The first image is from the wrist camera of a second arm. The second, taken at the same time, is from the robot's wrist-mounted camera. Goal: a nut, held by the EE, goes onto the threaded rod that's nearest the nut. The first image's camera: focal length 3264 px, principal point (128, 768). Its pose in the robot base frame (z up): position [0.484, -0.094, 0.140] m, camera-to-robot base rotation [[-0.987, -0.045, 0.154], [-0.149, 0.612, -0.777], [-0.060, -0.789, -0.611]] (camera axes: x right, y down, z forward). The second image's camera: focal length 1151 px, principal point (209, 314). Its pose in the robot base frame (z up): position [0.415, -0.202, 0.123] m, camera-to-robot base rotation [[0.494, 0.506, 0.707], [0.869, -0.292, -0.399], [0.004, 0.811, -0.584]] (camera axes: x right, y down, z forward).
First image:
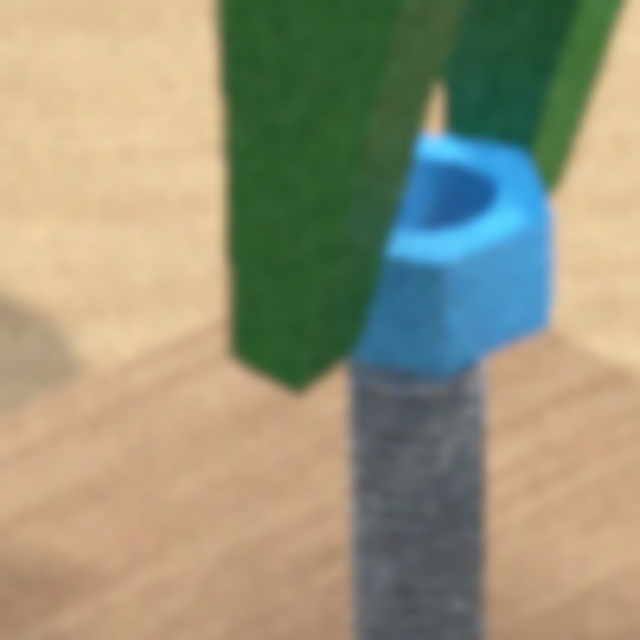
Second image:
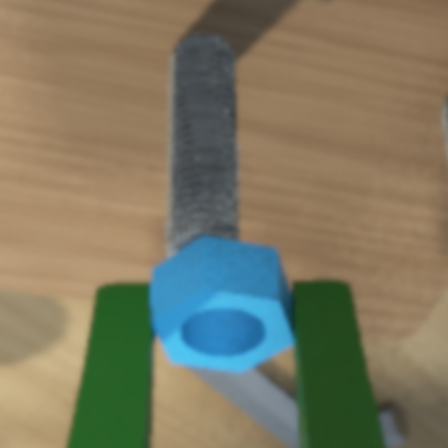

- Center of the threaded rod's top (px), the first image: (416, 353)
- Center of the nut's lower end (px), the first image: (417, 309)
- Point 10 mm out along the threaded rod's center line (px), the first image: (414, 189)
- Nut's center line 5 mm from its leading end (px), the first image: (417, 225)
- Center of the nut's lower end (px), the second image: (222, 278)
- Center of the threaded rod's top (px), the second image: (203, 255)
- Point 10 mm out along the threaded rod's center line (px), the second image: (203, 333)
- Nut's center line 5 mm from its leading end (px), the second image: (222, 318)
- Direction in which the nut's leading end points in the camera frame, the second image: [0.00, -0.81, 0.58]
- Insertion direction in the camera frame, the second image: [0.00, -0.81, 0.58]
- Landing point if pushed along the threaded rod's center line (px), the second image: (222, 246)
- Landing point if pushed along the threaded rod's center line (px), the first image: (418, 376)

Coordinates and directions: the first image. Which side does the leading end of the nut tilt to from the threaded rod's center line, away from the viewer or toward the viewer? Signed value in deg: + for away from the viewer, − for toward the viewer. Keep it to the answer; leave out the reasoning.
0

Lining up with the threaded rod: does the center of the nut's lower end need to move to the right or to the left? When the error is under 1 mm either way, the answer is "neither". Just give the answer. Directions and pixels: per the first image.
neither

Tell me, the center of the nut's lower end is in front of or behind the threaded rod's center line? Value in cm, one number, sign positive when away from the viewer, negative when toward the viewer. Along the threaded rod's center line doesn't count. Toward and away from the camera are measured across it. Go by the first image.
-0.2

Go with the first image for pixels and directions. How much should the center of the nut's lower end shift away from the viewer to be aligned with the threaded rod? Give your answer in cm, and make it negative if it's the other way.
0.2

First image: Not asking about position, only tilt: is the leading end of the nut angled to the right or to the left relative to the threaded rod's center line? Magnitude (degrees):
0 degrees
